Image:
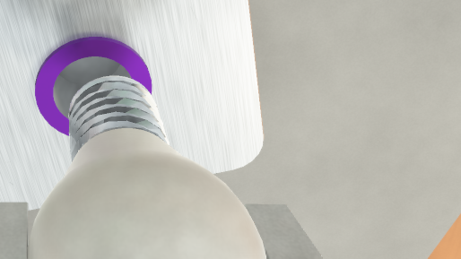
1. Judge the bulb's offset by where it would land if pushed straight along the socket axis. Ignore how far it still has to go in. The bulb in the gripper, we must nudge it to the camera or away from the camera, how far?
Away from the camera, 5.8 mm.

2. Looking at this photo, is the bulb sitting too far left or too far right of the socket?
It's sitting too far right.

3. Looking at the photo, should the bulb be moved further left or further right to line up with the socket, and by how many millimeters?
Further left, 4.3 mm

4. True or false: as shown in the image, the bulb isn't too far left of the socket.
True
